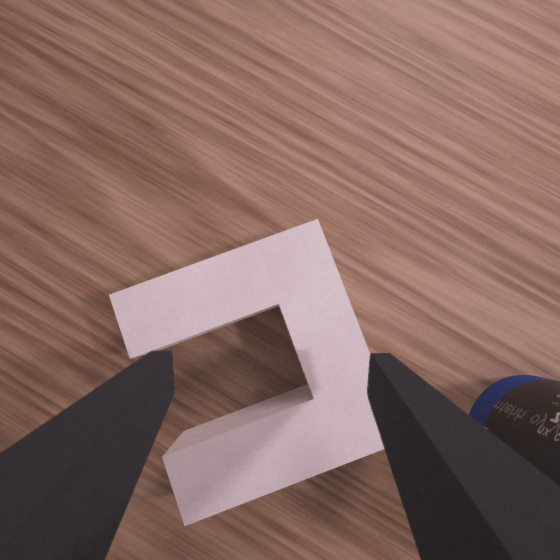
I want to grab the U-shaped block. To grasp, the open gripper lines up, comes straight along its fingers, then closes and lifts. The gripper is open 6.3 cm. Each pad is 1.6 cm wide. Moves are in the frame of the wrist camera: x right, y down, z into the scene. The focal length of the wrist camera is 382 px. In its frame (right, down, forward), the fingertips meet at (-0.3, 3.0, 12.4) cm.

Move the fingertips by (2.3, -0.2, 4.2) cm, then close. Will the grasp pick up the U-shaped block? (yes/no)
yes

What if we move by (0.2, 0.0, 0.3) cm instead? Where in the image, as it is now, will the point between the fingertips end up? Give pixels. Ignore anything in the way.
(277, 370)

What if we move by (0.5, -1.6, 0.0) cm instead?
(286, 321)

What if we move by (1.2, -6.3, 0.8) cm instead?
(306, 183)

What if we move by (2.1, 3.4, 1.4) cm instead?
(329, 457)
